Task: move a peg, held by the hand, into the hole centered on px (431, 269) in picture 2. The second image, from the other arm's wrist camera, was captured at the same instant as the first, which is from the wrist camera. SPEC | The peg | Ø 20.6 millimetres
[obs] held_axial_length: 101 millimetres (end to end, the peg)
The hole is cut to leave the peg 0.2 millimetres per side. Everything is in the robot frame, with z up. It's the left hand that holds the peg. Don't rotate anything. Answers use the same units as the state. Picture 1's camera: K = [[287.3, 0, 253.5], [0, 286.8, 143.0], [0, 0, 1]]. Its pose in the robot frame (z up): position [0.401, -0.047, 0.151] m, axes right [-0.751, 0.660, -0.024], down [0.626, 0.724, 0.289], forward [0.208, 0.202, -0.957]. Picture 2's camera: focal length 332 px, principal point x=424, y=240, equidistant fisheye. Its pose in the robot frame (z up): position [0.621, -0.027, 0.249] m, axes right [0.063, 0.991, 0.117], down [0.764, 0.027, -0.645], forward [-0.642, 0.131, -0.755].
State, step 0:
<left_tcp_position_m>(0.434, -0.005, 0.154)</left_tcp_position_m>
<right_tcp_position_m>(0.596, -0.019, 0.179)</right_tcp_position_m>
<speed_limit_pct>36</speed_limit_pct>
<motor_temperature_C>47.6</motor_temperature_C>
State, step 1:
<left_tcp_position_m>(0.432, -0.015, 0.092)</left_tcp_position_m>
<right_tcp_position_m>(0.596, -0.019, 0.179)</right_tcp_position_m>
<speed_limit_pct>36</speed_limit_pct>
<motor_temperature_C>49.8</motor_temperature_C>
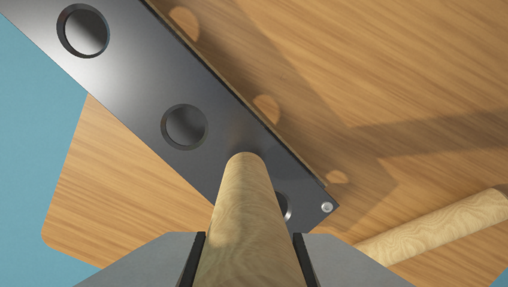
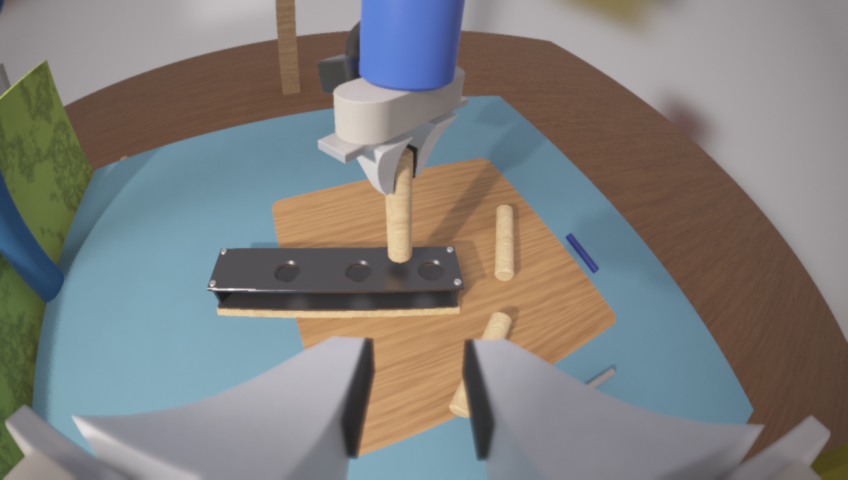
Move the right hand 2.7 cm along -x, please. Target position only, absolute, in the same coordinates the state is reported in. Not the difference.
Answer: (0.569, -0.019, 0.179)
